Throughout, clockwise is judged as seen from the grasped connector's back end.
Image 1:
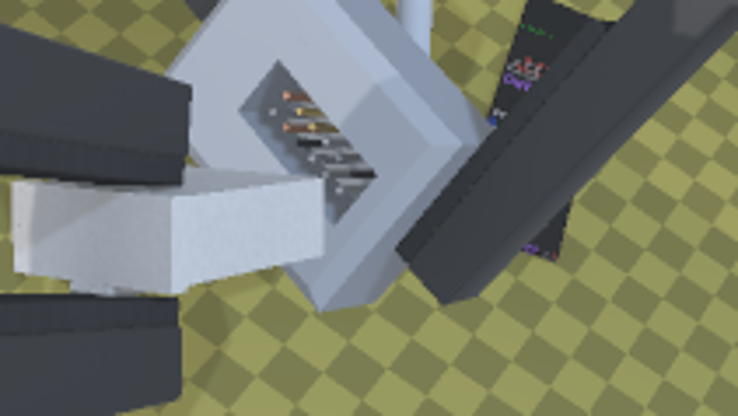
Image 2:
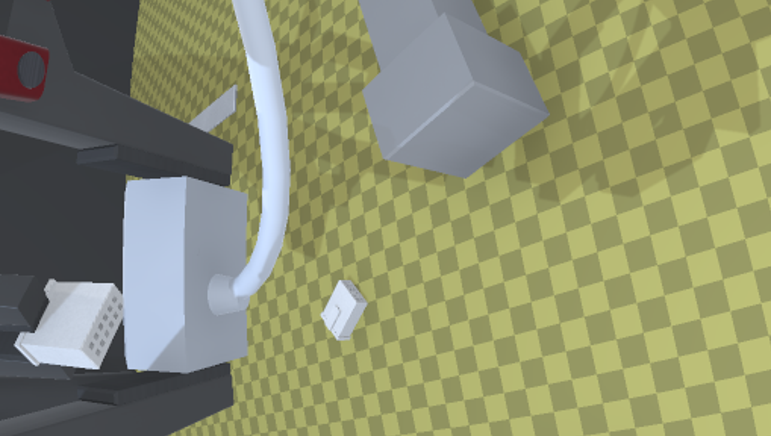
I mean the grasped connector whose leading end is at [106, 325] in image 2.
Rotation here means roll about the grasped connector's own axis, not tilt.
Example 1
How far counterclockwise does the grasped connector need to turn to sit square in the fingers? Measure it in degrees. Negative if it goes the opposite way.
3.3
